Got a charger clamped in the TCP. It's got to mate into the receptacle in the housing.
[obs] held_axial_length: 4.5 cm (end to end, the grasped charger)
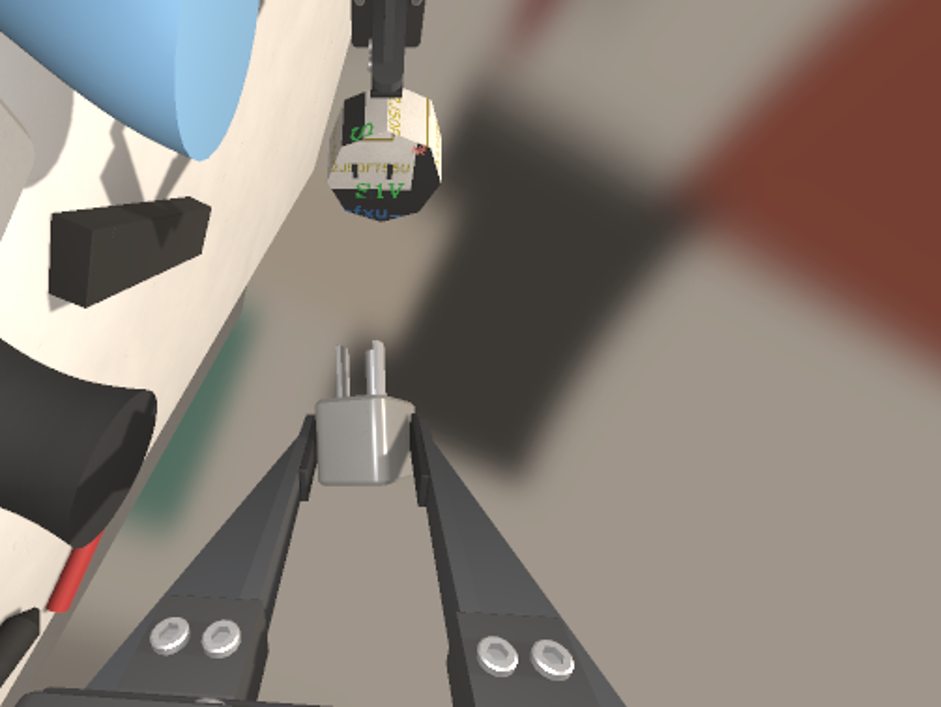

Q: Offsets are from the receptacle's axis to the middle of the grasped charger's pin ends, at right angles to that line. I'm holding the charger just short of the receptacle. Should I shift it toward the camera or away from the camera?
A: I should shift it away from the camera.

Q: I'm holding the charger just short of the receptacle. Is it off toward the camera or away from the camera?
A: It's off toward the camera.

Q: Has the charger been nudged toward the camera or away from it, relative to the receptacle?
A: Toward it

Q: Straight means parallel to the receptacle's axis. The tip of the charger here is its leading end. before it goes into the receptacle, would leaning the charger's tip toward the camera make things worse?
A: yes

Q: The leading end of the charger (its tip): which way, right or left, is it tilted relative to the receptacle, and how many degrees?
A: Left, 5°

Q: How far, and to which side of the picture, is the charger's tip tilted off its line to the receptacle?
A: 5° to the left
